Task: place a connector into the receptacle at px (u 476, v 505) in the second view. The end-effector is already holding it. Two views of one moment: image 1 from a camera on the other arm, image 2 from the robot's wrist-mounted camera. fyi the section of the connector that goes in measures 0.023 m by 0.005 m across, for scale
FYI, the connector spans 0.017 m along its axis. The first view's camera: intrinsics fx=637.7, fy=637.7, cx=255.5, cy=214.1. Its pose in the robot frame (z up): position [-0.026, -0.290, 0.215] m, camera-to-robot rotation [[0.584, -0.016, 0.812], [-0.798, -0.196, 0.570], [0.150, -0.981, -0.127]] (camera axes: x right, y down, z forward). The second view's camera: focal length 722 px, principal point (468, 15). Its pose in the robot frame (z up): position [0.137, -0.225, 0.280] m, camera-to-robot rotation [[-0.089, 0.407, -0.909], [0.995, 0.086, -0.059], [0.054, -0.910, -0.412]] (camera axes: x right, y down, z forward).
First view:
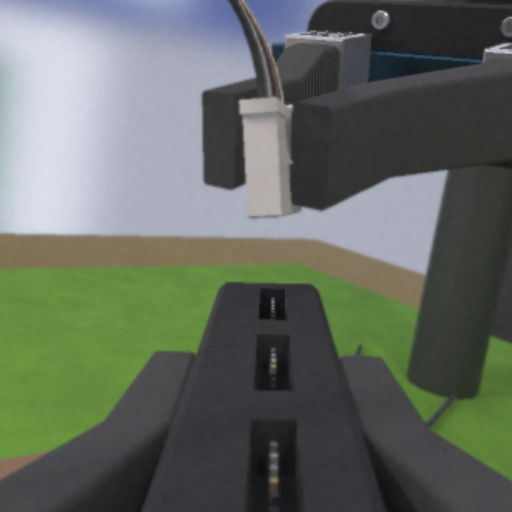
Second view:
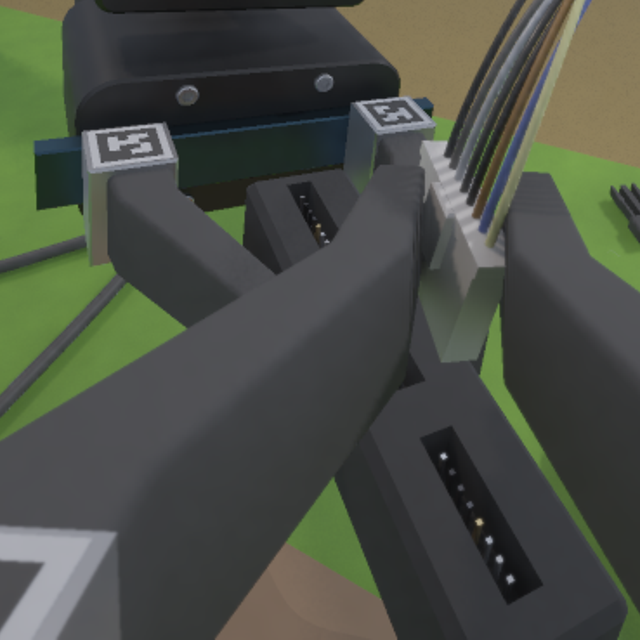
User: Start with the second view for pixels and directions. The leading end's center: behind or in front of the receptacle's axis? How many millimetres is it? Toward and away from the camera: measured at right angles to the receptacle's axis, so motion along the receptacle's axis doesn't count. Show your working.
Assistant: The second view: leading end at (433, 293), receptacle at (476, 505)
The first view: leading end at (277, 214), receptacle at (273, 302)
Let g be the gap along the axis, d the offset away from the second view's camera, and s the offset to the right in the second view
s ≈ -11.8 mm
In the second view it looks 22.0 mm out along the axis: 0.6 g + 0.8 d + 0.07 s = 22.0
In the first view it looks 14.3 mm out along the axis: 0.97 g - 0.2 d + 0.16 s = 14.3
Solving: g = 19.5 mm, d = 13.9 mm
=> behind, 13.9 mm
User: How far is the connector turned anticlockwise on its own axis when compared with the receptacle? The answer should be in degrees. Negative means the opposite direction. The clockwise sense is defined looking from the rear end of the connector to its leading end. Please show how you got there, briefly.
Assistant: Across its leading end, its midline runs from (417, 294) to (450, 292)
Matched to the receptacle, that would run from (418, 296) to (448, 289)
So it's rolled about 10° clockwise
=> -10
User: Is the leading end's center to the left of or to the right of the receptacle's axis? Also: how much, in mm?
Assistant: left, 11.8 mm
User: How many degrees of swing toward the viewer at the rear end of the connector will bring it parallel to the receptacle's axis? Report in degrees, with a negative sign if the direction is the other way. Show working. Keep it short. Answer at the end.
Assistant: If it were straight, the connector would be seen about 49° from end-on
It's seen about 47° from end-on
Its rear end leans 49 - 47 = 2° toward the viewer, so its leading end points away from the viewer
=> -2
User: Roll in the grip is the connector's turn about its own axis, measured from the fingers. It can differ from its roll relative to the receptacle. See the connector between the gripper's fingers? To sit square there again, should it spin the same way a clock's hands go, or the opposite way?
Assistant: It should spin the same way as a clock's hands, by 21°.
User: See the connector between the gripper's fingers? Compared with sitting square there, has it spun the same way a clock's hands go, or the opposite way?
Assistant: It has spun the opposite way to a clock's hands, by 21°.
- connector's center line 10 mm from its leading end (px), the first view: (274, 153)
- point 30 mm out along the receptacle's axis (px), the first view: (276, 149)
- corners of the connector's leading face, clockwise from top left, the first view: (247, 218), (274, 213), (302, 212), (281, 217)
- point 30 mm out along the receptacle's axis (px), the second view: (520, 329)
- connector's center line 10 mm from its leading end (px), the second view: (452, 239)
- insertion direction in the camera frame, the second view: [-0.17, 0.92, 0.35]
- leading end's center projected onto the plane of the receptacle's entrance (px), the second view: (413, 395)
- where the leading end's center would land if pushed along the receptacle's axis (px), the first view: (275, 331)
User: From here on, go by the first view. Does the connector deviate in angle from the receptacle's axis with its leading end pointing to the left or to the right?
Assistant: right
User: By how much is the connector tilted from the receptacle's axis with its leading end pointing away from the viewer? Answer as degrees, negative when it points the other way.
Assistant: -5
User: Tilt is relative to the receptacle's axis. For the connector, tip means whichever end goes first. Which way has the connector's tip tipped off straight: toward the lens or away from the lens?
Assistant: Toward the lens, by 5°.
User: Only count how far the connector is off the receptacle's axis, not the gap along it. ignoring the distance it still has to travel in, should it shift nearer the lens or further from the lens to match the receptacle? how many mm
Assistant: further from the lens, 18.2 mm
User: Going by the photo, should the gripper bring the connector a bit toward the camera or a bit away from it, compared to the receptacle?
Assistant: A bit away from the camera, 18.2 mm.
